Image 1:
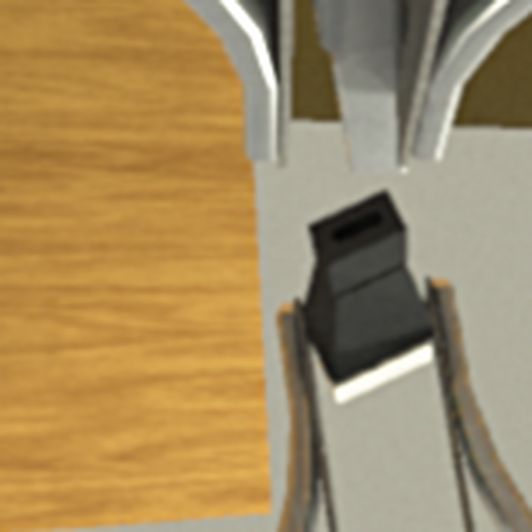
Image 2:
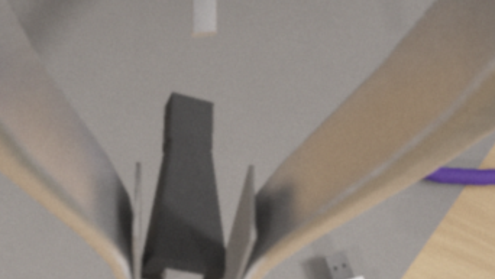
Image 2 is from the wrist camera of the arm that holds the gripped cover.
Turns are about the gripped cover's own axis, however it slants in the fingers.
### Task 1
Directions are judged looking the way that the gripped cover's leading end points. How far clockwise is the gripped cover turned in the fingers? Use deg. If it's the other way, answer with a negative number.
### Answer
16.7
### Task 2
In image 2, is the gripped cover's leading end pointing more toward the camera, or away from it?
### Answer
away
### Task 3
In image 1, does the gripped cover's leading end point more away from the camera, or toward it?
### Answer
toward
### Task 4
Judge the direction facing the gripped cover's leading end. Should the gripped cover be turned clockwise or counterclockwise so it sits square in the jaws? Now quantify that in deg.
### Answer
16.7° clockwise
